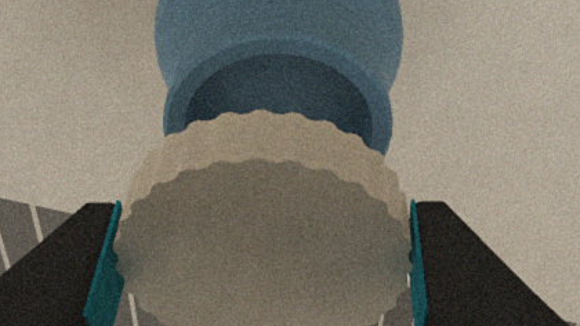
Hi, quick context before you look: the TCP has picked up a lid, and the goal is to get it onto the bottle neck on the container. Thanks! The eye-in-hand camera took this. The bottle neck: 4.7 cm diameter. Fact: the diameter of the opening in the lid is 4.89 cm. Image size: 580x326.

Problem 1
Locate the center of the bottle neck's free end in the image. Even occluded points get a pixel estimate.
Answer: [279, 133]
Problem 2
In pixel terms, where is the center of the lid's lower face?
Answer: [269, 218]
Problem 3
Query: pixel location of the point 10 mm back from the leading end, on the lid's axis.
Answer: [265, 258]
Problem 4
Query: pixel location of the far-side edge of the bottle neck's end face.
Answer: [277, 212]
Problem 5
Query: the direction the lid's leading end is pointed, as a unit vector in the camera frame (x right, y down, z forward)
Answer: [-0.02, -0.66, 0.75]
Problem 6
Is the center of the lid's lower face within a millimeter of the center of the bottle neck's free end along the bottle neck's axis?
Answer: no
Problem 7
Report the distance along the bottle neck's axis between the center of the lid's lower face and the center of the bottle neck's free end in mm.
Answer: 16.8 mm
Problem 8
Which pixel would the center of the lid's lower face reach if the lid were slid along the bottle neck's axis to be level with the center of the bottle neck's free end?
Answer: [270, 162]
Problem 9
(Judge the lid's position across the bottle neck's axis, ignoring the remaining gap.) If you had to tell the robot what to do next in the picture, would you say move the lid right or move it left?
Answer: I'd say move it right.
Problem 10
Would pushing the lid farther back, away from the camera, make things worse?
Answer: Yes
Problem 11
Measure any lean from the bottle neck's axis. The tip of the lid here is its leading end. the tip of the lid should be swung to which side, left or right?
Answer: left
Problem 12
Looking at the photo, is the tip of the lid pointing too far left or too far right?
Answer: It's pointing too far right.
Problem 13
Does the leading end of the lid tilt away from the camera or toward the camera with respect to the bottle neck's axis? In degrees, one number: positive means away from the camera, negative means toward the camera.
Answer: -2
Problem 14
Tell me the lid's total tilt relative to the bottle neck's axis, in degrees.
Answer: 3 degrees
